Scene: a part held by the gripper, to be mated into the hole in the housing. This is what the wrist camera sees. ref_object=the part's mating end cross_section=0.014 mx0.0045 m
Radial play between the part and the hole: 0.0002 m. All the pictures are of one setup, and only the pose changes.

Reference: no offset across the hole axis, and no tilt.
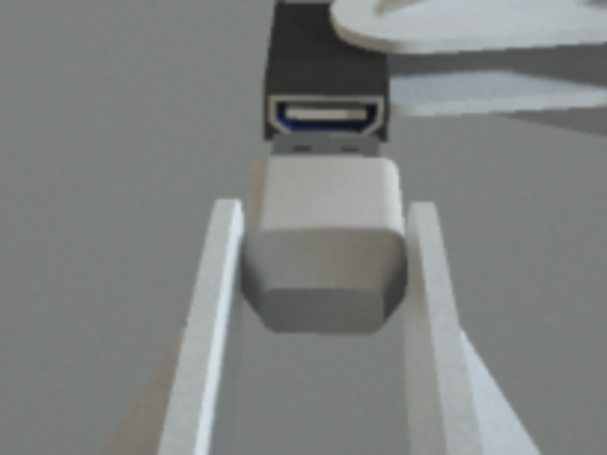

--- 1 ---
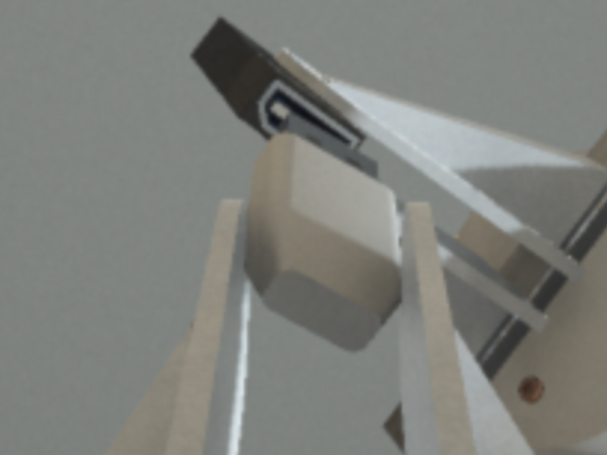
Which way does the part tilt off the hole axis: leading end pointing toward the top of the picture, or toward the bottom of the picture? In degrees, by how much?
up, 9°
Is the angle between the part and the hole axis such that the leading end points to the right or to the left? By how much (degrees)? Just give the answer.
right, 18°
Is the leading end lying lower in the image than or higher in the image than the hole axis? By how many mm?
0 mm

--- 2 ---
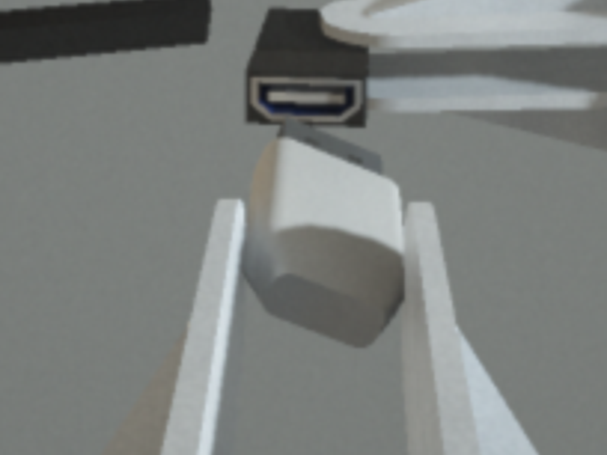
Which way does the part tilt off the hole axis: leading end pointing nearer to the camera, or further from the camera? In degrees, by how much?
nearer, 6°
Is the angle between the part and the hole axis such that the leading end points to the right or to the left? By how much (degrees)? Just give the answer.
left, 3°
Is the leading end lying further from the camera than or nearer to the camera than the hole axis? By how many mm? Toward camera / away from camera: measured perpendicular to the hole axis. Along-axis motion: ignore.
further, 1 mm

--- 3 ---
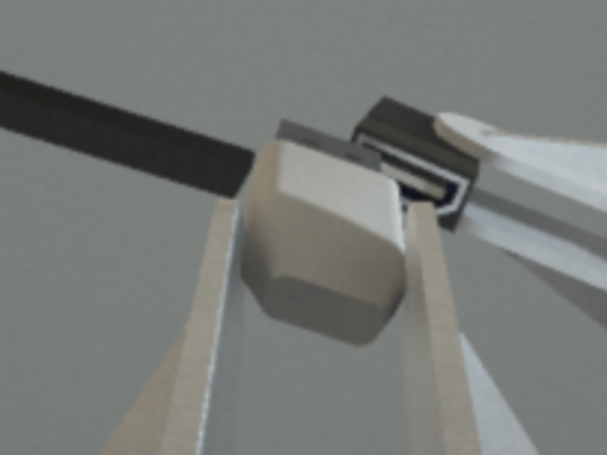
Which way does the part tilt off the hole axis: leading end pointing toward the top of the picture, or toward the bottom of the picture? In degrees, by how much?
up, 19°
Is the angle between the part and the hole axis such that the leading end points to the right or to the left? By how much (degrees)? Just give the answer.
left, 9°
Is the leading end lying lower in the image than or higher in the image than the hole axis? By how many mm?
higher, 5 mm

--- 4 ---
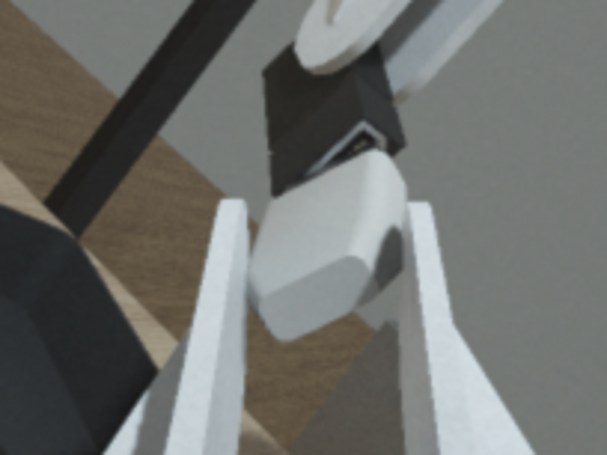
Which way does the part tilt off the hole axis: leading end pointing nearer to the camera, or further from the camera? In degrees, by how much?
further, 15°
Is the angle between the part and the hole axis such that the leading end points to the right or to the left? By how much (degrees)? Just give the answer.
right, 7°
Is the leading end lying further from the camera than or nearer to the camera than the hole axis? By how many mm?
0 mm

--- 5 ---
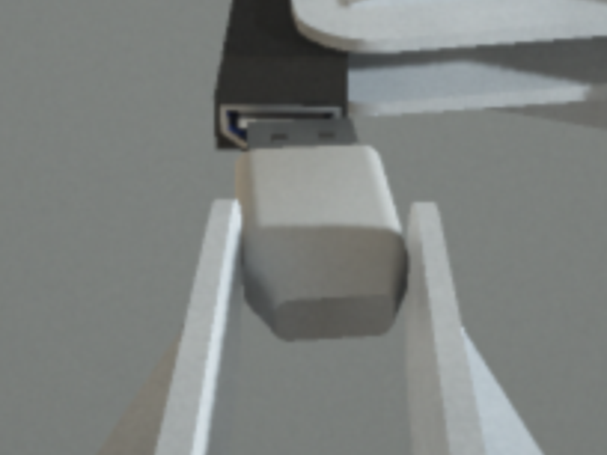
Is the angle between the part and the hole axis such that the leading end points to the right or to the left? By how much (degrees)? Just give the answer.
left, 8°
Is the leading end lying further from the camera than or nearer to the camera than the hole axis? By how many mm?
0 mm

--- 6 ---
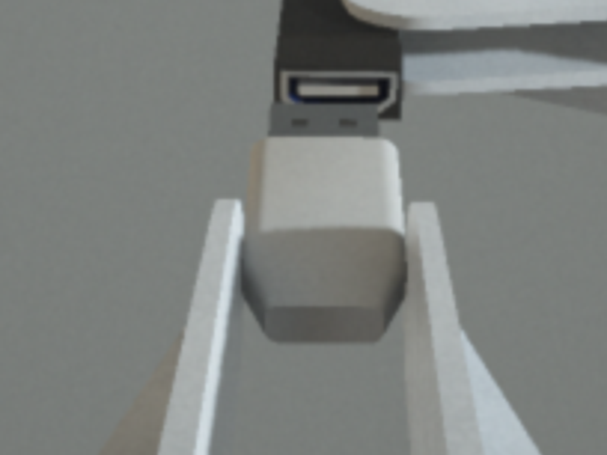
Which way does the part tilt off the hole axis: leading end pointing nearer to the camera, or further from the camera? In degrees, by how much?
nearer, 12°
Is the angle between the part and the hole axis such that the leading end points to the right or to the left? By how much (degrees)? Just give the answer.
left, 1°
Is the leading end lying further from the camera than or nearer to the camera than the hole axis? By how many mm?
nearer, 1 mm

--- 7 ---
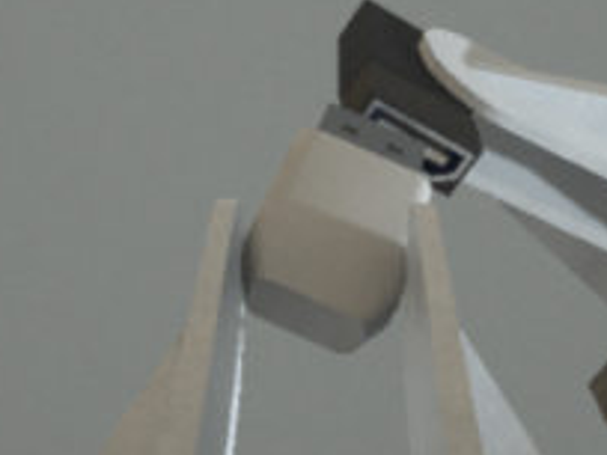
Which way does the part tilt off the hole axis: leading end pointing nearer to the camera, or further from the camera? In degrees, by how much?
nearer, 4°
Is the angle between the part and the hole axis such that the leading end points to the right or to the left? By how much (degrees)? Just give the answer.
right, 14°
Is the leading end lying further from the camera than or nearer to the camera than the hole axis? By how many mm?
nearer, 4 mm
